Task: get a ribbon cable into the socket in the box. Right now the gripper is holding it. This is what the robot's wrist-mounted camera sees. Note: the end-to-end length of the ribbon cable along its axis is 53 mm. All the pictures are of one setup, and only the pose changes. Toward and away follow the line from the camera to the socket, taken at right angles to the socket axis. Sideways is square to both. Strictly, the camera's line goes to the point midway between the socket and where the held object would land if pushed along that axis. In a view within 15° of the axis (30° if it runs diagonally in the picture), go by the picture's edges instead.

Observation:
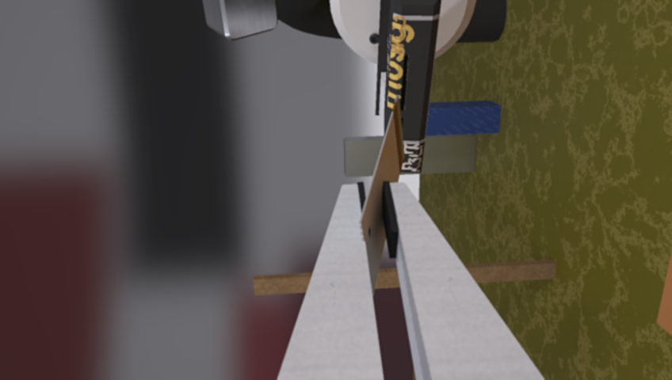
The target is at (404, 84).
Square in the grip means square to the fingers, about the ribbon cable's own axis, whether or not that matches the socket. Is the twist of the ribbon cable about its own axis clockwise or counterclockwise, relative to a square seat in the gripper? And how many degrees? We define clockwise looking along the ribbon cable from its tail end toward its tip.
Counterclockwise, 9°
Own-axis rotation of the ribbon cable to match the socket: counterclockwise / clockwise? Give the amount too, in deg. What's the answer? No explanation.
Clockwise, 9°
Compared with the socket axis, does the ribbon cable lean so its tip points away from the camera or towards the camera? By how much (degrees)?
Away, 4°
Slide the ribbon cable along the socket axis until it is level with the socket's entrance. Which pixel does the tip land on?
(398, 84)
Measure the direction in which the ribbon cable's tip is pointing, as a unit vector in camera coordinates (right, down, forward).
[0.22, -0.56, 0.80]

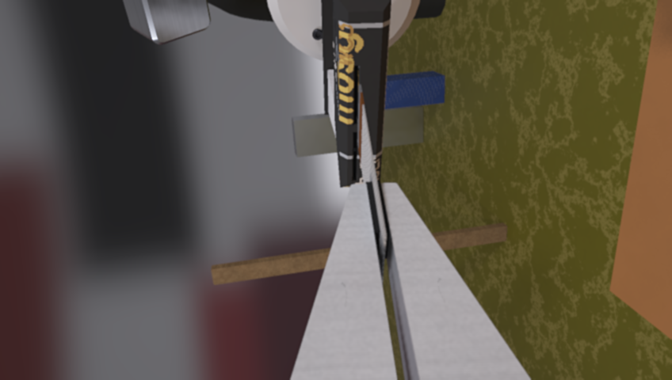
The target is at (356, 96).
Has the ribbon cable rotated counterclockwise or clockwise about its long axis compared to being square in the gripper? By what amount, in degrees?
0°
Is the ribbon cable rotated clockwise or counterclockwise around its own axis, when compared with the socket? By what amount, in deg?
0°
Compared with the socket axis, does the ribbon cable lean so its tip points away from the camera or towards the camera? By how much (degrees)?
0°
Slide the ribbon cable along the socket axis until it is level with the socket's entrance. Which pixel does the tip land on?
(356, 96)
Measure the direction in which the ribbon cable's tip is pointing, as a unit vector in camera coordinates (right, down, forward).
[-0.05, -0.65, 0.76]

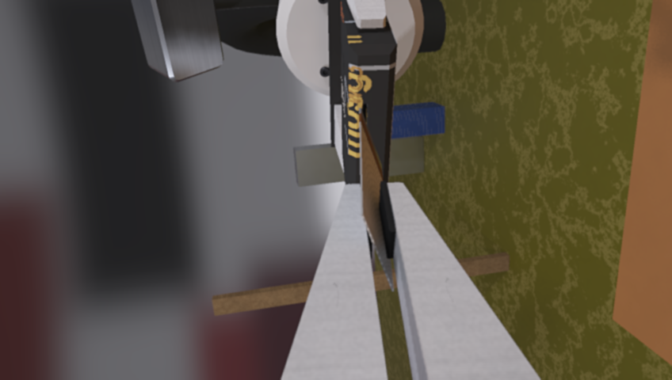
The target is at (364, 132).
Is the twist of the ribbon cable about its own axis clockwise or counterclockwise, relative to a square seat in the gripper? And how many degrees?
Counterclockwise, 19°
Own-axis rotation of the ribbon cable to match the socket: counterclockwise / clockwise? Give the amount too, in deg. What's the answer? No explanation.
Clockwise, 20°
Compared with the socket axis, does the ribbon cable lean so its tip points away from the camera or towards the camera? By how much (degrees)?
Away, 9°
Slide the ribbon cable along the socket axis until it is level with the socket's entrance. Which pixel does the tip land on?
(366, 115)
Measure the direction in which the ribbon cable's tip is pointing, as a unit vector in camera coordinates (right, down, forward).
[0.03, -0.48, 0.87]

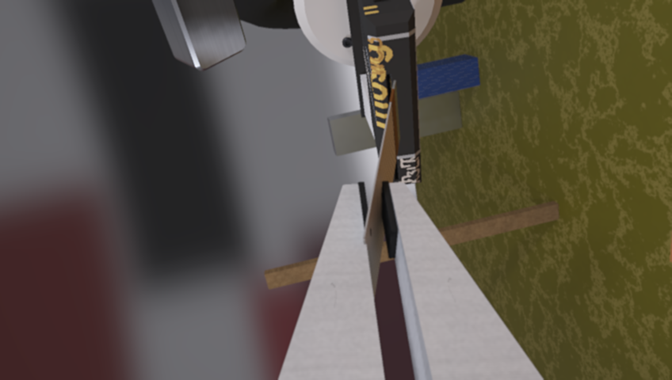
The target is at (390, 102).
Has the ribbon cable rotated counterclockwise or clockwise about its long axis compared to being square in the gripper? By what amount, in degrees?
Counterclockwise, 8°
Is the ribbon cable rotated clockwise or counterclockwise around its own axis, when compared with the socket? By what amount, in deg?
0°
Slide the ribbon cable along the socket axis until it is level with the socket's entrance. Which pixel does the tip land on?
(388, 79)
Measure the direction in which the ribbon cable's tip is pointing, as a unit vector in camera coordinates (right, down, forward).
[0.19, -0.67, 0.72]

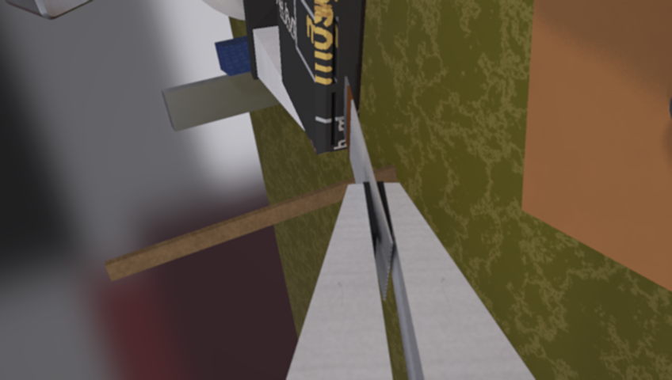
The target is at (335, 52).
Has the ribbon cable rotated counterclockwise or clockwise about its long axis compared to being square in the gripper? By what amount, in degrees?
Clockwise, 1°
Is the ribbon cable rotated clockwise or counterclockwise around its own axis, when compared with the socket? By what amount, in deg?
Counterclockwise, 1°
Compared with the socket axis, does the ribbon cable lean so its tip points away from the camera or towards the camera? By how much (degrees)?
Away, 5°
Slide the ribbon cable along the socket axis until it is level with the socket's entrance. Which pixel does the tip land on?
(337, 92)
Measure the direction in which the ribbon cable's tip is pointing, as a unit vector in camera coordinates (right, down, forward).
[-0.14, -0.70, 0.70]

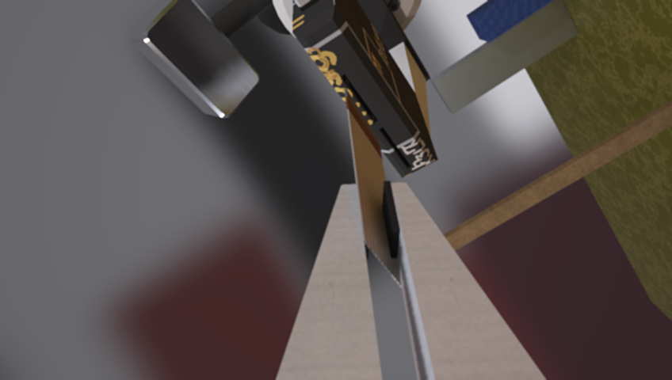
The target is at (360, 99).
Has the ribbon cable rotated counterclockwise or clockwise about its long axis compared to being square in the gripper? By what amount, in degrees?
Counterclockwise, 30°
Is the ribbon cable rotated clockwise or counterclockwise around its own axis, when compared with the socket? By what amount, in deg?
Clockwise, 3°
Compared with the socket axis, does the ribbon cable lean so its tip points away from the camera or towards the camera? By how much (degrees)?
Away, 1°
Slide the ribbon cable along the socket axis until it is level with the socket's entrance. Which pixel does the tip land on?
(358, 93)
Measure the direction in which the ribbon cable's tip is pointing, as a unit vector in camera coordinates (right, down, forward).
[-0.05, -0.65, 0.76]
